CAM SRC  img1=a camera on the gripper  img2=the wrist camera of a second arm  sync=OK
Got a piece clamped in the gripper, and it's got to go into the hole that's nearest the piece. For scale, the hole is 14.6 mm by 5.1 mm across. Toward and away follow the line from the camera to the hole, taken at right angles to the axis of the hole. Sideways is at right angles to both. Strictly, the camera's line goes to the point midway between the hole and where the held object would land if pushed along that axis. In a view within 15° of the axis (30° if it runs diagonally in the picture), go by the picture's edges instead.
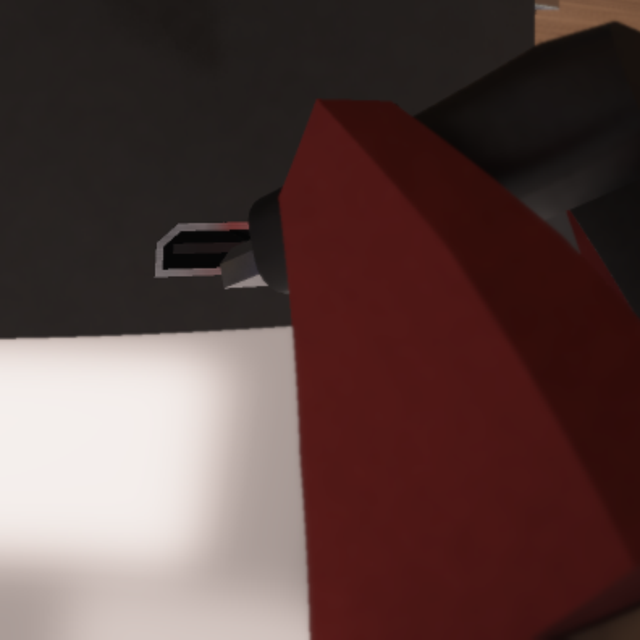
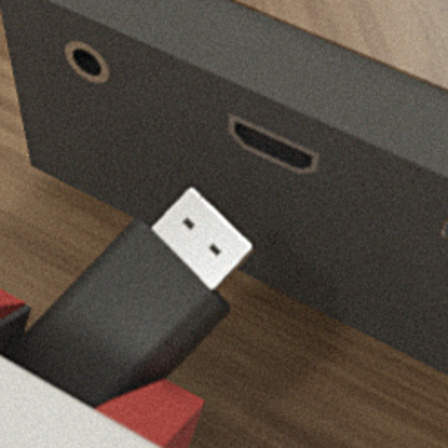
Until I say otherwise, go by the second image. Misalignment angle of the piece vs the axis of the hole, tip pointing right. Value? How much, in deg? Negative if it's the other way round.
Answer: 8

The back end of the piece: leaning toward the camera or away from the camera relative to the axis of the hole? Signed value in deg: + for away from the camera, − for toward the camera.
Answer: 32

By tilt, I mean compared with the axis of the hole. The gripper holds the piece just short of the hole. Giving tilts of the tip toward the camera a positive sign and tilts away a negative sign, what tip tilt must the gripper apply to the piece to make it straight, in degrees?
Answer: -32°

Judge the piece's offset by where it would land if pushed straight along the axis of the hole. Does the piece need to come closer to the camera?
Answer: Yes.
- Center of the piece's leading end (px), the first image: (264, 267)
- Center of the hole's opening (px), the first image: (214, 249)
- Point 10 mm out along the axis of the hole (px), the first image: (244, 266)
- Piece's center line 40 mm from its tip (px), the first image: (558, 134)
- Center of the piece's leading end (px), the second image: (224, 219)
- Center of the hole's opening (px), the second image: (272, 147)
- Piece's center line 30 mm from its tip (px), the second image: (92, 358)
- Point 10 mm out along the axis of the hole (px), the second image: (243, 188)
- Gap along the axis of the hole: 16.0 mm
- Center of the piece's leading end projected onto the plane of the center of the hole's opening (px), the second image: (272, 152)
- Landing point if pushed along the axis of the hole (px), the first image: (215, 239)
